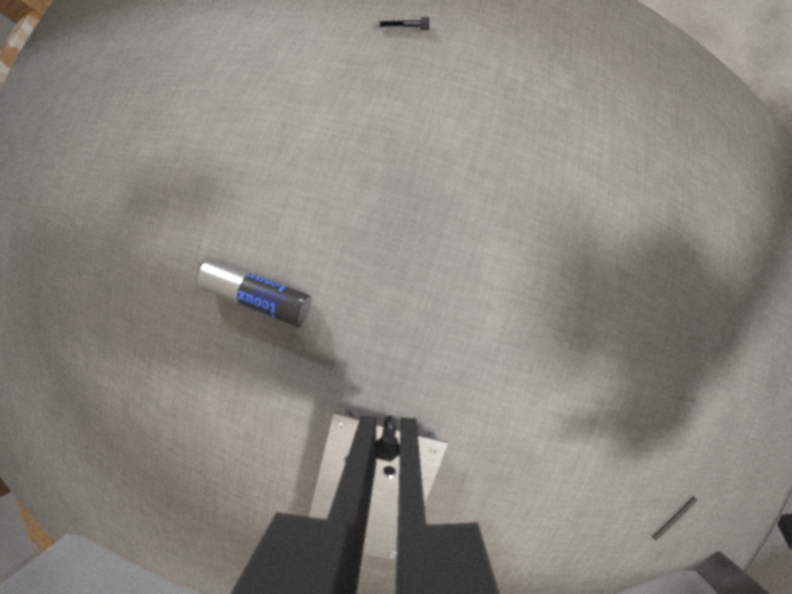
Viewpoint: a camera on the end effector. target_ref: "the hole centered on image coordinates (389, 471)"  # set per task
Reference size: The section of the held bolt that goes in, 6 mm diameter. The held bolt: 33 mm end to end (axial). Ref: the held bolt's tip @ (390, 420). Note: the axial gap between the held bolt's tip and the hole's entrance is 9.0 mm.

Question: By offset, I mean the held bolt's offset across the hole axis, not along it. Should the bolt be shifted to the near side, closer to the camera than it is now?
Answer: No
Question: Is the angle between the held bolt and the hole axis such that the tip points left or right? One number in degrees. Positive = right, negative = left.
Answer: 0
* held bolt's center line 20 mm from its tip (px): (388, 437)
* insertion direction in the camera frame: [0.02, -0.01, 1.00]
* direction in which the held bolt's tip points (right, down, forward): [0.02, -0.01, 1.00]
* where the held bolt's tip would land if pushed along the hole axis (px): (390, 413)
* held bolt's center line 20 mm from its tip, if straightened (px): (388, 437)
